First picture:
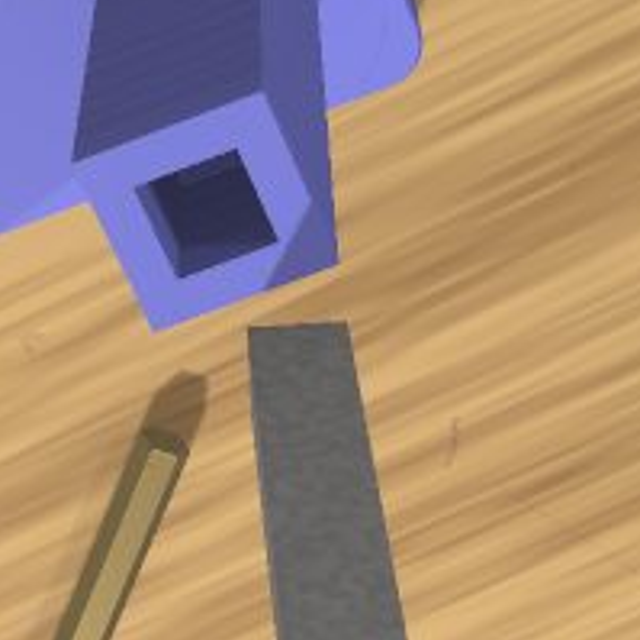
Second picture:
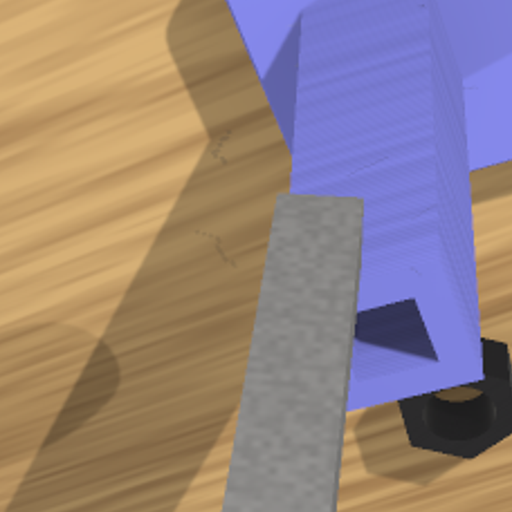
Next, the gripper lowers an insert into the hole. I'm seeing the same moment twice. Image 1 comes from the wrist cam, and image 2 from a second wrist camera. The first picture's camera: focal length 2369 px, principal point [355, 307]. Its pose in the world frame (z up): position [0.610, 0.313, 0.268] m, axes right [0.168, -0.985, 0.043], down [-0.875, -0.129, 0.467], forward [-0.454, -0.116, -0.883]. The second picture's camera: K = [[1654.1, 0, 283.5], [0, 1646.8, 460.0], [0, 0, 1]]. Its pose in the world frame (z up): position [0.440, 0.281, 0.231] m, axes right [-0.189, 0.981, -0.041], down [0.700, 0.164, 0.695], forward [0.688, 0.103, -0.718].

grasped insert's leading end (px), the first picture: [298, 367]
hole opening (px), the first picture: [206, 215]
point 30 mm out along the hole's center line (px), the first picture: [200, 426]
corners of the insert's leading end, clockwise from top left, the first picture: [246, 327], [347, 320], [349, 406], [250, 413]
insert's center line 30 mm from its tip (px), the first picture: [334, 606]
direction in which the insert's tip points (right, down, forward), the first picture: [-0.10, -0.49, 0.87]
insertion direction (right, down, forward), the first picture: [-0.04, -0.47, 0.88]
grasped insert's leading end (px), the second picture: [319, 231]
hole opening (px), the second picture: [385, 340]
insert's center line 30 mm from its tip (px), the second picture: [288, 460]
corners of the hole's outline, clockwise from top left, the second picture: [329, 319], [414, 297], [439, 361], [357, 381]
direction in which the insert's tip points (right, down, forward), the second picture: [0.09, -0.67, 0.73]
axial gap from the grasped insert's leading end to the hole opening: 0.4 mm
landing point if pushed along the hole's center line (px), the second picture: [320, 228]
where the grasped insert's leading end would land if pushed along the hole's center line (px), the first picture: [298, 364]
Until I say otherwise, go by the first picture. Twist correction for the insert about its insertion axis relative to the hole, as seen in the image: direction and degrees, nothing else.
counterclockwise 20°
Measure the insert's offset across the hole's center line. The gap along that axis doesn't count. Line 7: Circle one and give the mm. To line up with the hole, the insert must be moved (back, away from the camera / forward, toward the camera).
Forward, toward the camera, 12.5 mm
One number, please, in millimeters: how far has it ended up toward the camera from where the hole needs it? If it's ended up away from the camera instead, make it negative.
-12.5 mm
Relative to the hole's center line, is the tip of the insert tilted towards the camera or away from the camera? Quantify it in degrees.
towards, 1°
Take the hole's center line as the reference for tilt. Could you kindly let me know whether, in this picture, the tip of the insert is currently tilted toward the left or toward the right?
The tip is tilted toward the left.
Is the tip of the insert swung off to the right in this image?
No.
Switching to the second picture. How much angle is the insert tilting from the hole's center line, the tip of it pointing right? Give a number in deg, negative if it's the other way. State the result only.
+3
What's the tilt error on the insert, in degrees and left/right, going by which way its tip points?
3° right
